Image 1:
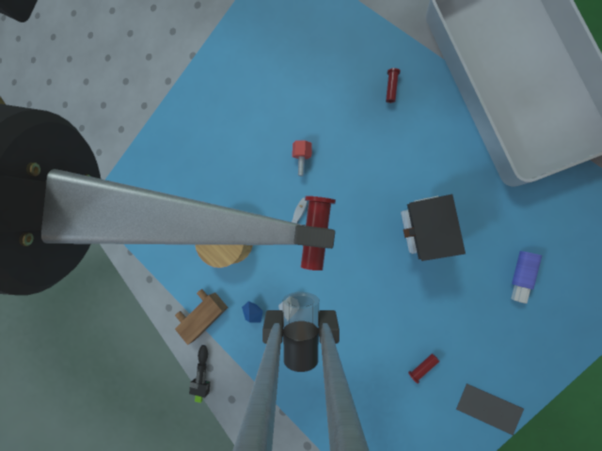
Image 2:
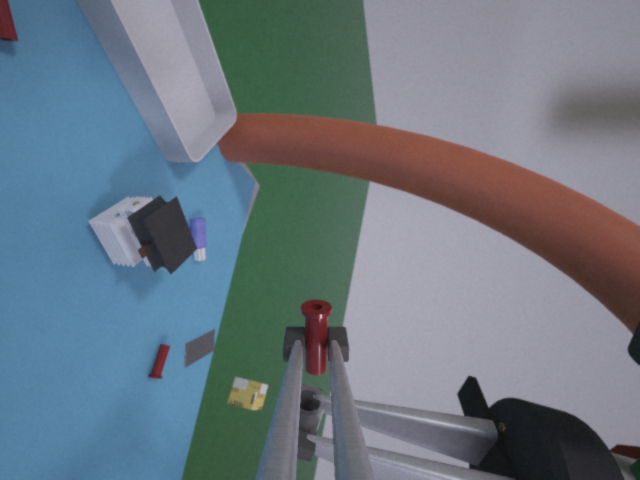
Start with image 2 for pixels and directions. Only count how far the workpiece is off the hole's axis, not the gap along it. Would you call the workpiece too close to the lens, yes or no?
No
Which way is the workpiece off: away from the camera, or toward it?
away
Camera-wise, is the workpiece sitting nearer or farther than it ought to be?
farther
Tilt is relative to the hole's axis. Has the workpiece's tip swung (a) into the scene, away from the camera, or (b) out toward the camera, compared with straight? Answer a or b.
b
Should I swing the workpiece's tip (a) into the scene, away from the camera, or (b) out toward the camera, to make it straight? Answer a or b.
a
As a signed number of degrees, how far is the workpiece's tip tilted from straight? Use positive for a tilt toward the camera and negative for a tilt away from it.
+6°
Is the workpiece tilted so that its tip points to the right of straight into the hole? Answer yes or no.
yes
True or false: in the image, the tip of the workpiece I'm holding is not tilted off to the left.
True
